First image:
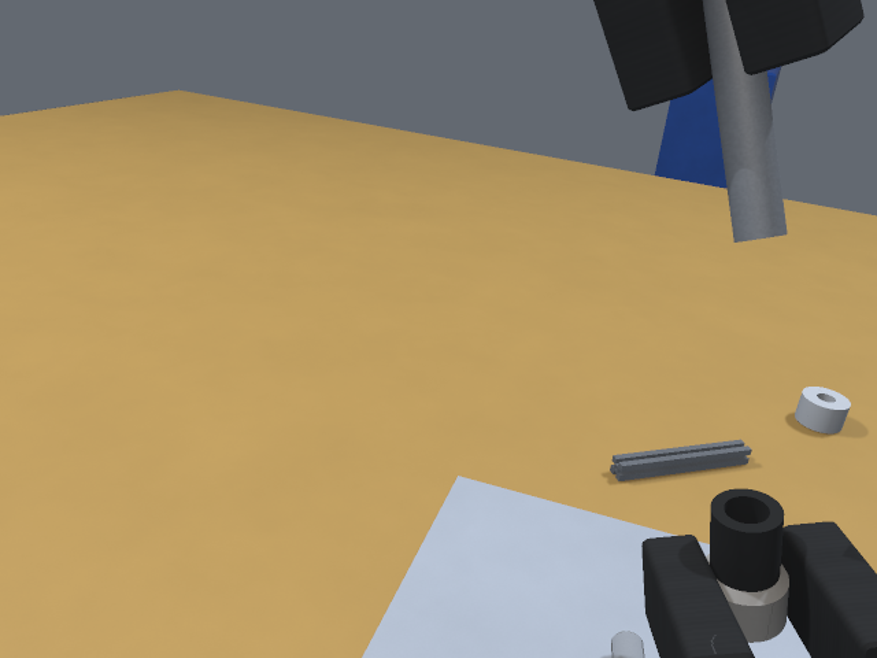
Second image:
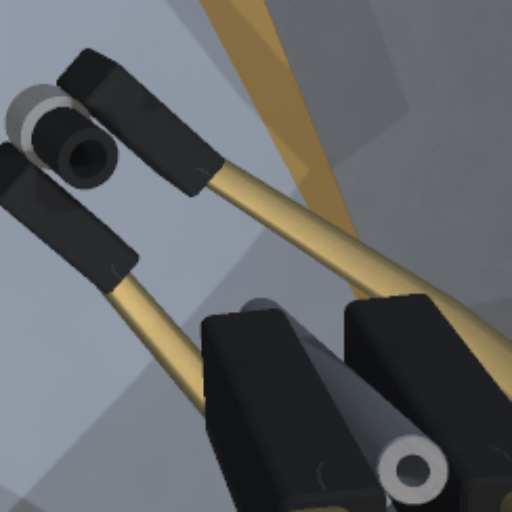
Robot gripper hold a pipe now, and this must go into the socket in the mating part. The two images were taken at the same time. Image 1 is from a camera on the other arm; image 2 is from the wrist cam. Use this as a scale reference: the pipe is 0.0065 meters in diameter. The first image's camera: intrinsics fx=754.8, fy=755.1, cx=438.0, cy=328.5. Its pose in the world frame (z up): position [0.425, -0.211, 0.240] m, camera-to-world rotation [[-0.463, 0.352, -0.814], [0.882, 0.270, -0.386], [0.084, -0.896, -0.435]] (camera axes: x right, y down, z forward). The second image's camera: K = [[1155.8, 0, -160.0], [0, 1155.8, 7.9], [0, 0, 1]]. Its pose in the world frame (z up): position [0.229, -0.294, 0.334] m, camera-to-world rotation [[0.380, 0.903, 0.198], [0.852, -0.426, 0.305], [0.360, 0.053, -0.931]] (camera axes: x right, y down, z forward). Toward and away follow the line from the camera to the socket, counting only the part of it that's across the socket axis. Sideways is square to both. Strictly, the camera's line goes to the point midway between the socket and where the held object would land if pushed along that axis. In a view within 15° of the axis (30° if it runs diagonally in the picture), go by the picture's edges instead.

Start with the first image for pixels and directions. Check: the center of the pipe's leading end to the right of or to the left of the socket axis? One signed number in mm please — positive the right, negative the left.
0

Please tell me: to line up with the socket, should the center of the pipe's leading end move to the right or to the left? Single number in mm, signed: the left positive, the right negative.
0

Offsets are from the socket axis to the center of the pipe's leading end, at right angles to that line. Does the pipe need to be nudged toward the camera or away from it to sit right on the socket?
Away from it

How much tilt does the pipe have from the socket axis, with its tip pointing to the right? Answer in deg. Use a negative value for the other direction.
+9

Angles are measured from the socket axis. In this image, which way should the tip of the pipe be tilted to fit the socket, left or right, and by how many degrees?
Left, 9 degrees

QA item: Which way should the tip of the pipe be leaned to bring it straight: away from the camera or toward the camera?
The tip should be leaned 19° away from the camera.

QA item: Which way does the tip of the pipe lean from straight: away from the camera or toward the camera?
The tip leans 19° toward the camera.

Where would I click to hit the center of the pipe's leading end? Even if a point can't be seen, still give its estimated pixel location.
(760, 238)

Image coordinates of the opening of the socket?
(746, 509)

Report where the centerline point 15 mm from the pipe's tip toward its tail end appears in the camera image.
(745, 124)

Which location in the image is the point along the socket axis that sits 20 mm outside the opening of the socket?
(751, 406)

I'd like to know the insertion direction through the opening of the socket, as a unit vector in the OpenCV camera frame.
[0.14, 0.90, 0.42]

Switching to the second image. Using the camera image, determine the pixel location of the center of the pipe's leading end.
(261, 321)

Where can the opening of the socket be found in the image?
(88, 159)

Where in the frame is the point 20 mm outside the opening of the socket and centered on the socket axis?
(141, 202)

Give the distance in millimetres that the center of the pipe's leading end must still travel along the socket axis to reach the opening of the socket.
50 mm

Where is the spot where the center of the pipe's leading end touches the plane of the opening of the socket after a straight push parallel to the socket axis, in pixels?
(104, 188)

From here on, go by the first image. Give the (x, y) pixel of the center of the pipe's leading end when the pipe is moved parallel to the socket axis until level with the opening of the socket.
(747, 536)

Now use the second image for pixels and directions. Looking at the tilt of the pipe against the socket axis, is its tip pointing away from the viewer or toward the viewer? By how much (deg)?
21° away

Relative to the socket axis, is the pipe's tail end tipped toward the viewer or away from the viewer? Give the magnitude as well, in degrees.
21° toward
